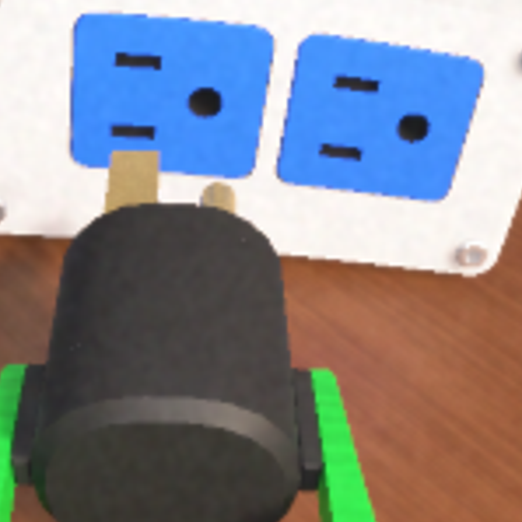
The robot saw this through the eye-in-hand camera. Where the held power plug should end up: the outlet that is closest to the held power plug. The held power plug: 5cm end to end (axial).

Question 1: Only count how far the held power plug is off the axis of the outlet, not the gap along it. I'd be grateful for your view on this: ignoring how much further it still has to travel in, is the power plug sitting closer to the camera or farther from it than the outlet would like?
farther

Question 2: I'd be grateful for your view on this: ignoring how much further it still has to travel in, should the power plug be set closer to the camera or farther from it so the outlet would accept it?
closer

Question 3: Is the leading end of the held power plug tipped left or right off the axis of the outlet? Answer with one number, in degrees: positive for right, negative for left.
0.6

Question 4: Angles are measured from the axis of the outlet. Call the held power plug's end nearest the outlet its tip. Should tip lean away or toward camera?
away

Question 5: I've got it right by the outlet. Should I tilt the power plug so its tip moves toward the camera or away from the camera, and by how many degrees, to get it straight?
Tip away from the camera, 2.7°
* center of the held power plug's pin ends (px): (174, 193)
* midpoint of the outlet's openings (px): (168, 99)
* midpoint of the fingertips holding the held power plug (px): (168, 377)
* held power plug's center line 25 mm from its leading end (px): (170, 318)
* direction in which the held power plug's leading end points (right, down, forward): [0.03, -0.78, 0.63]
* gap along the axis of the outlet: 25.8 mm
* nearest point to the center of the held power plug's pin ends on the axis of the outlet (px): (165, 183)
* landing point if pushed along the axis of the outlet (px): (175, 108)
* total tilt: 2.8°
